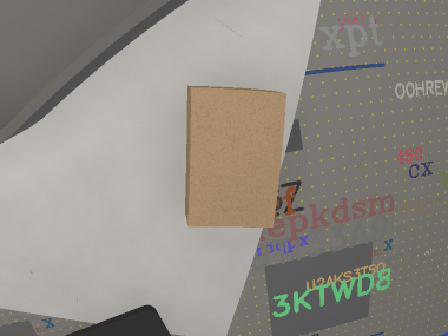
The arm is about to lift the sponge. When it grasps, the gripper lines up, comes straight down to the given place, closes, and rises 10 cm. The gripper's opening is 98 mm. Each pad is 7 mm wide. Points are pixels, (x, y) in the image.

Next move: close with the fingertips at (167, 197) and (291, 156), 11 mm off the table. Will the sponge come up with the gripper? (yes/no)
yes
